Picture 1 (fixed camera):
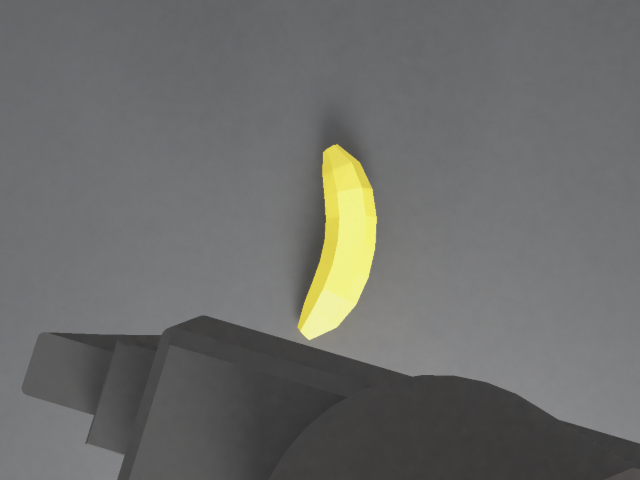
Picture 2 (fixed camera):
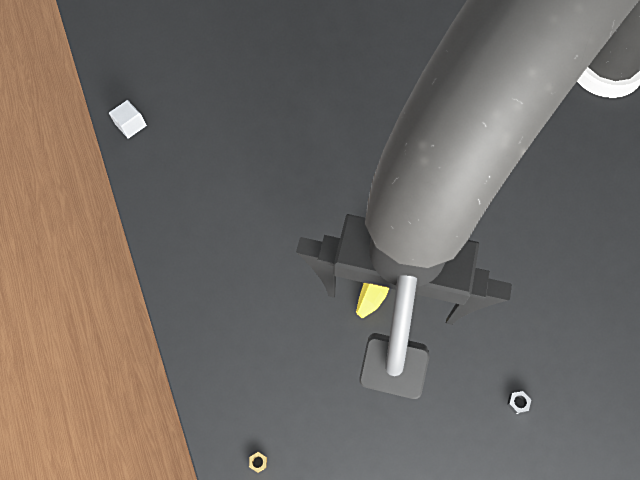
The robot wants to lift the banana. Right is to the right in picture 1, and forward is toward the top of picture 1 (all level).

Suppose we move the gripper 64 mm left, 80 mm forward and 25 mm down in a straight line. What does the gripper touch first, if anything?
Nothing
